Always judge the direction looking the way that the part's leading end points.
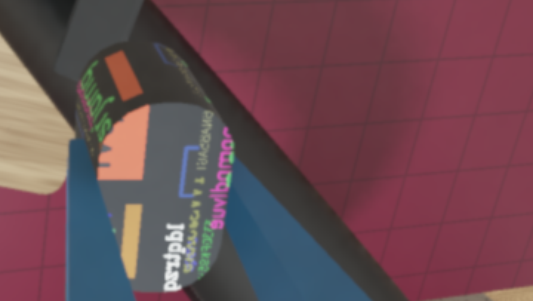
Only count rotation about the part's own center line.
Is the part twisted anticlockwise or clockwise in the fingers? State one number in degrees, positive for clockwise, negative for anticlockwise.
0
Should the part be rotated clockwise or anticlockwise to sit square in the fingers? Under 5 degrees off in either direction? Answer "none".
none
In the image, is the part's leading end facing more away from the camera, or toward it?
Away
